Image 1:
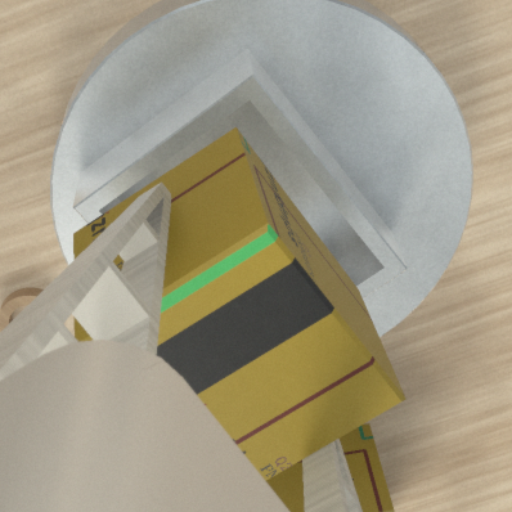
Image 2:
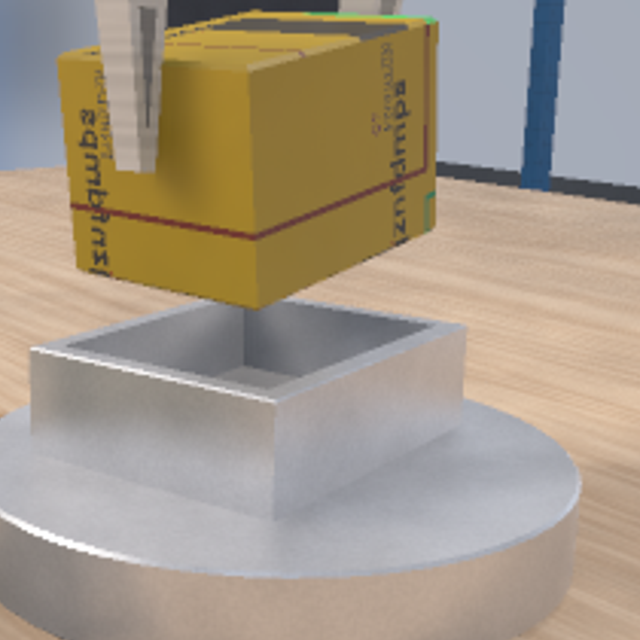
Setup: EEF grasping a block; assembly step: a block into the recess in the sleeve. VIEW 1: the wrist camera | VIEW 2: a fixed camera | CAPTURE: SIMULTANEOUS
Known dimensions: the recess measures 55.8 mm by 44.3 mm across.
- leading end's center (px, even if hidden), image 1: [222, 260]
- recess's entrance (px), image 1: [245, 239]
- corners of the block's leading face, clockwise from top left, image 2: [83, 272], [260, 206], [428, 232], [257, 311]
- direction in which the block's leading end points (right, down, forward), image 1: [-0.16, -0.50, 0.85]
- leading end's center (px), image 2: [258, 252]
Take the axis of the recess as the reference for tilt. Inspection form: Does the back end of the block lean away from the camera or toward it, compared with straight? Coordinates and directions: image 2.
The back end leans 7° toward the camera.
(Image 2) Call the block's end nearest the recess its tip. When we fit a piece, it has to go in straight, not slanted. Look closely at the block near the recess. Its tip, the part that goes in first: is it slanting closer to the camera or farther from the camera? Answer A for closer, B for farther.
B
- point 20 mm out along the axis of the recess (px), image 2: [257, 227]
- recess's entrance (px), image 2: [254, 335]
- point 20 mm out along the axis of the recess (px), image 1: [251, 282]
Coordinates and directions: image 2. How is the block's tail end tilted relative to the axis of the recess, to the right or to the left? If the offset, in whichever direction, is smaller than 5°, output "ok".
ok
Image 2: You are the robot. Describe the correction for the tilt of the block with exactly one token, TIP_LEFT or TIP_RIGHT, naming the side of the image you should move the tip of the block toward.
TIP_LEFT
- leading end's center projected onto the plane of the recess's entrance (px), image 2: [257, 326]
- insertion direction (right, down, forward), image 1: [-0.07, -0.42, 0.90]
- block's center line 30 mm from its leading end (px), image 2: [252, 89]
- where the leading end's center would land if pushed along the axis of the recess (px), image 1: [219, 231]
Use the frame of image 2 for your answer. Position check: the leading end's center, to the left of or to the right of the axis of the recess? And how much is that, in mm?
0 mm
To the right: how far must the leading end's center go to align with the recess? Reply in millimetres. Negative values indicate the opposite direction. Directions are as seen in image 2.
0
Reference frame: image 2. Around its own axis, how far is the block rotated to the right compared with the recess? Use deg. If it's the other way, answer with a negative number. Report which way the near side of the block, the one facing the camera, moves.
-4
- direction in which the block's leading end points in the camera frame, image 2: [0.07, 0.92, 0.38]
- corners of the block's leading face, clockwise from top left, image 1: [79, 231], [234, 130], [352, 286], [211, 372]
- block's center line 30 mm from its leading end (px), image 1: [242, 345]
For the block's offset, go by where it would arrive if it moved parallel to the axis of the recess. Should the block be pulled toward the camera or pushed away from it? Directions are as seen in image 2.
pulled
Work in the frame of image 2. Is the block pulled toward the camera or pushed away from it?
pushed
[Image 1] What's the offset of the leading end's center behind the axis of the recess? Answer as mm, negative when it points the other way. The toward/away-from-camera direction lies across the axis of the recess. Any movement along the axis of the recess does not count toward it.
-3
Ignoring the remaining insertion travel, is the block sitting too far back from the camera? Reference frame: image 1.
No.
